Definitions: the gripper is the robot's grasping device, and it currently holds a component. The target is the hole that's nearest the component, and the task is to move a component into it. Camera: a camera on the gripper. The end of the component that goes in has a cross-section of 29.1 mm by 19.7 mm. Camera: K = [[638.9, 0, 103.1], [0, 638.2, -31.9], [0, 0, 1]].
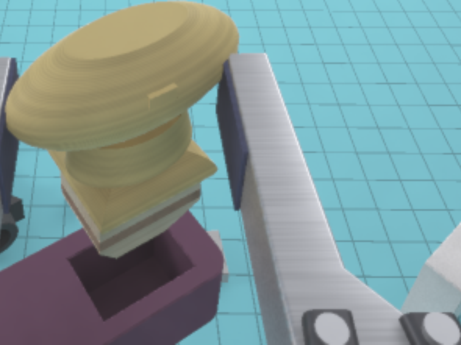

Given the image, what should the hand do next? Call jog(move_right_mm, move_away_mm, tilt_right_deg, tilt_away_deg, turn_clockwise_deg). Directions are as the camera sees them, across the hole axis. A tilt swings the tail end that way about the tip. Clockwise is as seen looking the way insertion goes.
jog(0.0, 0.0, 0, 0, 0)
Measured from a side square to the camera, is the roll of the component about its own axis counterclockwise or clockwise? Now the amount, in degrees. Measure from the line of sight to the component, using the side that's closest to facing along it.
31.7° counterclockwise
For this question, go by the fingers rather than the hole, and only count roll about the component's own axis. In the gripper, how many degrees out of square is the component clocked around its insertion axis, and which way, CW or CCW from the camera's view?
30.5° CCW
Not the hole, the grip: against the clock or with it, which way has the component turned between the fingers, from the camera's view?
against
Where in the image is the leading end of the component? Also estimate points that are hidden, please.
[130, 229]
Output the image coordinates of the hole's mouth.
[131, 262]
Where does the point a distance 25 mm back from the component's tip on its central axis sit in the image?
[130, 167]
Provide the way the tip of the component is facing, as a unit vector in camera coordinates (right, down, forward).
[0.03, 0.83, 0.55]
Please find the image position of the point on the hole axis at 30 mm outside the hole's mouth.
[130, 194]
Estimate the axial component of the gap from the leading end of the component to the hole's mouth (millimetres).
15
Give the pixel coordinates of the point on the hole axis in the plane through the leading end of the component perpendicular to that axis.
[130, 229]
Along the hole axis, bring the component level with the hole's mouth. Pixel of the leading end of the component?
[131, 262]
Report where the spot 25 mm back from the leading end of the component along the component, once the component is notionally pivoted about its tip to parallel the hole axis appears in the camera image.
[130, 168]
